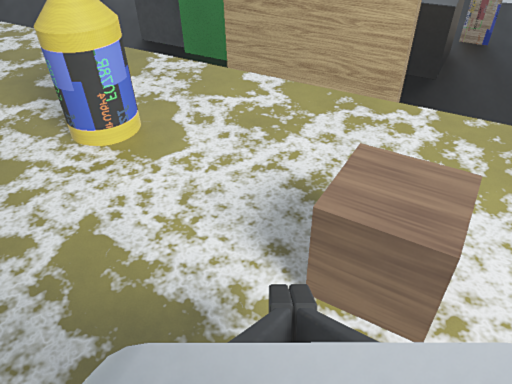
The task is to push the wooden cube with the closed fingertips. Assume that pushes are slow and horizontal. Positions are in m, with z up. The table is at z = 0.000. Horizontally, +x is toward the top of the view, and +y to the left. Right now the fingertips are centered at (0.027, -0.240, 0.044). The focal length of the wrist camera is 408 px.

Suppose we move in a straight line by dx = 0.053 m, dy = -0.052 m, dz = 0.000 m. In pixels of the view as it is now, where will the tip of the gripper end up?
(387, 224)

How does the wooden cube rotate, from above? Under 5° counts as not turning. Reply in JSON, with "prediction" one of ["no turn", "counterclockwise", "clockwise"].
{"prediction": "no turn"}

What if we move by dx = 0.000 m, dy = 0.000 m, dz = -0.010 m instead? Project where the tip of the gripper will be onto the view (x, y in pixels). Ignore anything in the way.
(287, 332)

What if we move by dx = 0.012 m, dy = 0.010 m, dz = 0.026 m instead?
(263, 249)
